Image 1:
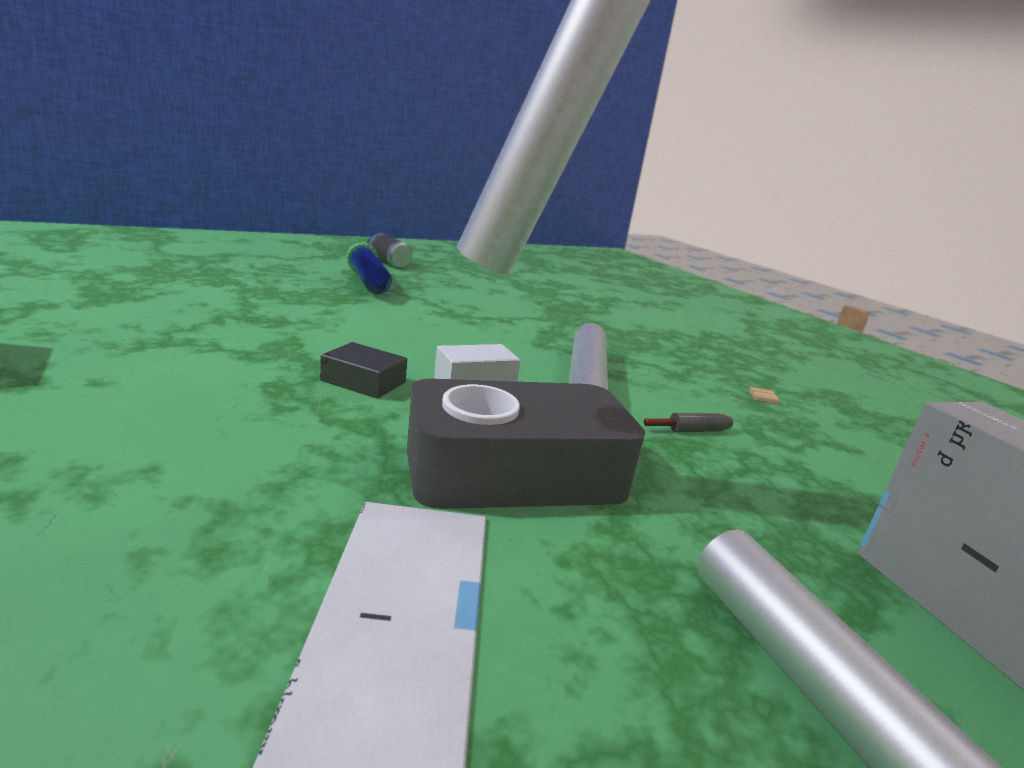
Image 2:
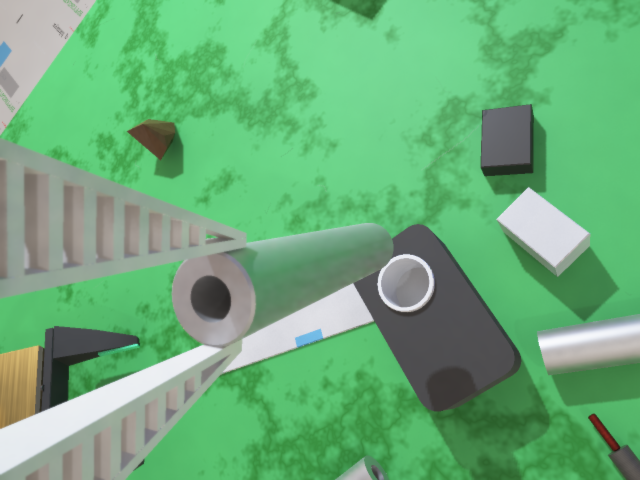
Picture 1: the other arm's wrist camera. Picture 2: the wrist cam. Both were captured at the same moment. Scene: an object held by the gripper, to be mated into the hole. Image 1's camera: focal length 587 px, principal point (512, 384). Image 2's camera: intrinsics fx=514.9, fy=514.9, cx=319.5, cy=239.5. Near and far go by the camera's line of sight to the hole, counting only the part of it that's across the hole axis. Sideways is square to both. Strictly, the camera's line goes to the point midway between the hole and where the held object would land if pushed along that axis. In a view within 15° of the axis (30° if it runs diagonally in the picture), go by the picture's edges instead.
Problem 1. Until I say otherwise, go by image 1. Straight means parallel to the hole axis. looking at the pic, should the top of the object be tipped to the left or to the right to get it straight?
left

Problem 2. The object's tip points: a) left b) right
a

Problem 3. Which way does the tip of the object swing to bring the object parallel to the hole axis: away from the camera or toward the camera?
Toward

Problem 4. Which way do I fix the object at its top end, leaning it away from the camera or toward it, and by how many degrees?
Away from the camera, 2°

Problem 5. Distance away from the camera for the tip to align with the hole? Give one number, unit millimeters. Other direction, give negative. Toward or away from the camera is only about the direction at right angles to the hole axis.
-3

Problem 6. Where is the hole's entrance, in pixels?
(481, 399)

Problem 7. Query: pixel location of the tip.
(484, 259)

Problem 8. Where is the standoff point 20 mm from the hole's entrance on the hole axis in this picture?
(487, 353)

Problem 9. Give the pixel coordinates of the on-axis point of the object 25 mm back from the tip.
(514, 197)

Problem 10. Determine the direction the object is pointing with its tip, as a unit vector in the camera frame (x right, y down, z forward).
[-0.45, 0.81, 0.38]

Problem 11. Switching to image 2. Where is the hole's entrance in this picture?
(404, 282)

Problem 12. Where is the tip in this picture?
(369, 247)

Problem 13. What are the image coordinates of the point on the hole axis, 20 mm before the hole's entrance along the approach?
(392, 275)

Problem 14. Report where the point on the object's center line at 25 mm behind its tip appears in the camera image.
(352, 253)

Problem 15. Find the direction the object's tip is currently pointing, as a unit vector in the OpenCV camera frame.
[0.37, -0.08, 0.93]

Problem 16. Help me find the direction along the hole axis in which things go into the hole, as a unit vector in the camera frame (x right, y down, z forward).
[0.44, 0.24, 0.86]

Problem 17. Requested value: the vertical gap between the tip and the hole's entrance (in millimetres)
56 mm

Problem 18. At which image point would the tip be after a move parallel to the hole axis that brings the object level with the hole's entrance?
(406, 270)

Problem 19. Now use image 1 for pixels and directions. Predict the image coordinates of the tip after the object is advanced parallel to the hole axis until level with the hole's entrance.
(467, 395)
